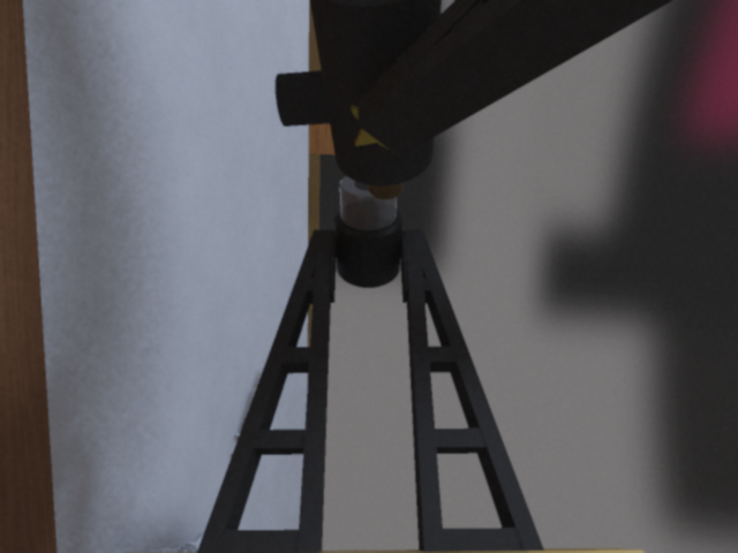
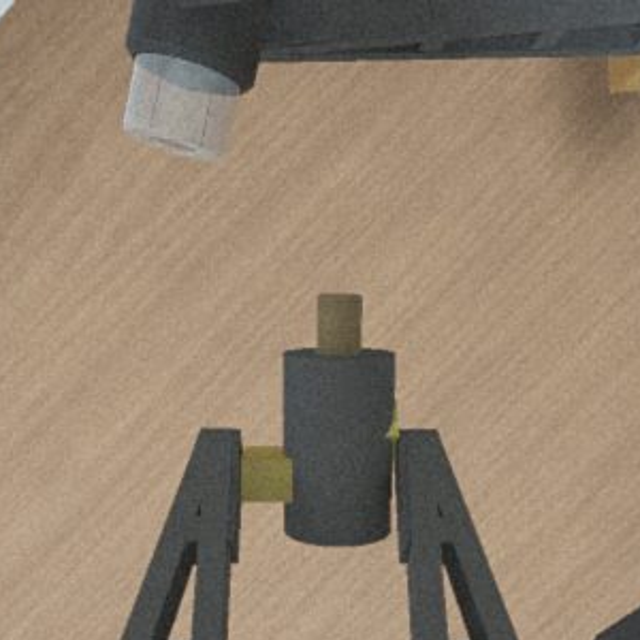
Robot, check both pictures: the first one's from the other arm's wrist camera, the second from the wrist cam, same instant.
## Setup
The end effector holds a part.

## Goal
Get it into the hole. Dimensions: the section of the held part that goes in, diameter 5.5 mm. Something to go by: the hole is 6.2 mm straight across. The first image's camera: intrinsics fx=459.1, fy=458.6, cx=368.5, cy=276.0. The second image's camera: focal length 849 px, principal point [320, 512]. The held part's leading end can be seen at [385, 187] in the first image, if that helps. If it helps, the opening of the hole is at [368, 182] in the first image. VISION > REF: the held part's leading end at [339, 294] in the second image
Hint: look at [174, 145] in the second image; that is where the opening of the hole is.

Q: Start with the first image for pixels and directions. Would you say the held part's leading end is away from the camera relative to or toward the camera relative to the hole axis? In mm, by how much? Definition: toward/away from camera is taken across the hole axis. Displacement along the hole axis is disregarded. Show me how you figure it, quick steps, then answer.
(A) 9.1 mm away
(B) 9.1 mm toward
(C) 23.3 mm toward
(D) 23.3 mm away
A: The first image: tip at [385, 187], hole at [368, 182]
The second image: tip at [339, 294], hole at [174, 145]
Let g be the gap along the axis, d the offset away from the first image's camera, and s the offset to the right in the first image
s ≈ 3.1 mm
In the first image it looks -0.8 mm out along the axis: 0.88 g + 0.48 d - 0.01 s = -0.8
In the second image it looks 22.6 mm across the axis (right is positive): -0.99 d - 0.15 s = 22.6
Solving: g = 11.8 mm, d = -23.3 mm
Answer: C

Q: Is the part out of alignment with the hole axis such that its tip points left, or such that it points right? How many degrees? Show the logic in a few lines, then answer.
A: Tip at [385, 187]
20 mm back along its center line: [379, 66]
If it were straight, that would be at [389, 49]
The difference has a component of 10.8 px left
At about 8.0 px/mm, that's 10.8 / 8.0 = 1.4 mm
Its back end leans asin(1.4 / 20) = 4° that way, so its tip points right
Answer: right, 4°

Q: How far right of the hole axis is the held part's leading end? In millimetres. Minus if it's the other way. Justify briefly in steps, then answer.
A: Tip at [385, 187], hole at [368, 182]
Gap along the axis ≈ 11.8 mm
Pushed straight in, it lands at [383, 248]
Its miss has a component of 16.2 px right
Scale that way ≈ 5.19 px/mm
Offset = 16.2 / 5.19 = 3.1 mm
Answer: 3.1

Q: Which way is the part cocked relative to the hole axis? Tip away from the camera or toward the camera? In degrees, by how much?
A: away, 14°
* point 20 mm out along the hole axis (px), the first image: [368, 85]
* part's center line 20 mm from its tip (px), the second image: [338, 455]
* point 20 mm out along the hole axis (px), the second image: [139, 312]
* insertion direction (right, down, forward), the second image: [0.25, -0.95, -0.21]
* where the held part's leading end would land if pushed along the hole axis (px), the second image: [365, 194]

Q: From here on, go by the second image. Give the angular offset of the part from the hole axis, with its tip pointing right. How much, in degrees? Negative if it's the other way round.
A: -15

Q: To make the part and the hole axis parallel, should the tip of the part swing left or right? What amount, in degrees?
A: right, 15°

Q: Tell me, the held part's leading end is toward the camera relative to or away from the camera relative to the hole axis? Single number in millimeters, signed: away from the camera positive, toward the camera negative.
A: -4.3

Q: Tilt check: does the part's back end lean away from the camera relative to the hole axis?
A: yes
